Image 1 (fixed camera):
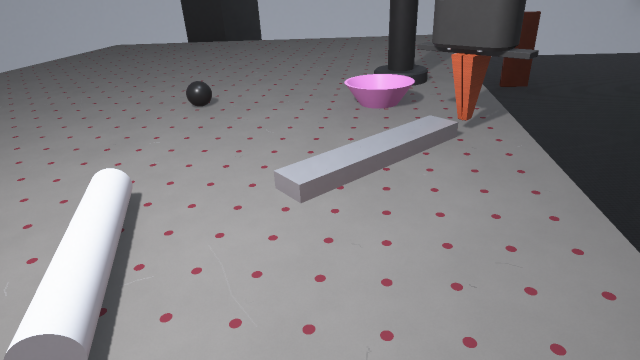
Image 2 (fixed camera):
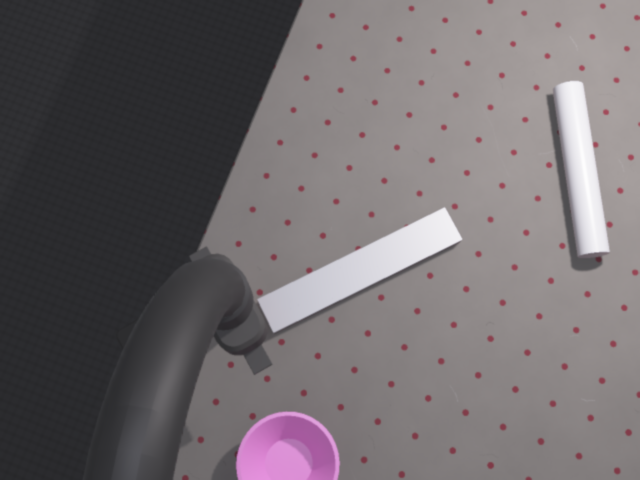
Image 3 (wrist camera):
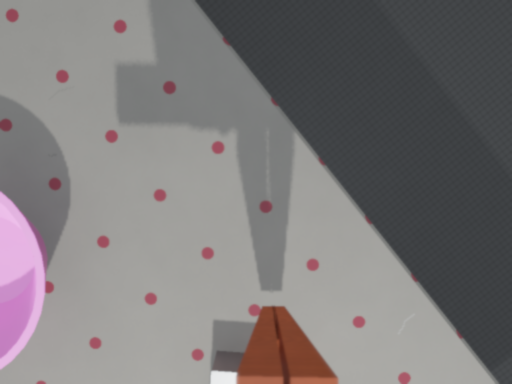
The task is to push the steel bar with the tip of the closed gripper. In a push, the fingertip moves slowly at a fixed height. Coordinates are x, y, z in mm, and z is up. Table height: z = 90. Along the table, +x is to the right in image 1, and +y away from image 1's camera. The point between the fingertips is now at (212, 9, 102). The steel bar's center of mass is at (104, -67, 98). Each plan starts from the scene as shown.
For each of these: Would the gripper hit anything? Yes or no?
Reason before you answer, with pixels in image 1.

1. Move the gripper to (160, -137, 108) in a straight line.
Path of the gripper's tip: (464, 119) to (458, 170)
Height above the table: 12 mm to 18 mm
After 24 mm, a finger hits the steel bar at (456, 121).
Answer: Yes

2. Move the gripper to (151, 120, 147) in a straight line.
Path of the gripper's tip: (464, 119) to (395, 62)
Height above the table: 12 mm to 57 mm
Nothing is in the way.
Answer: No

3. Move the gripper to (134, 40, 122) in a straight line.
Path of the gripper's tip: (464, 119) to (391, 97)
Height above the table: 12 mm to 32 mm
Nothing is in the way.
Answer: No

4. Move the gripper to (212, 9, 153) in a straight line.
Path of the gripper's tip: (464, 119) to (470, 72)
Height above the table: 12 mm to 63 mm
Nothing is in the way.
Answer: No
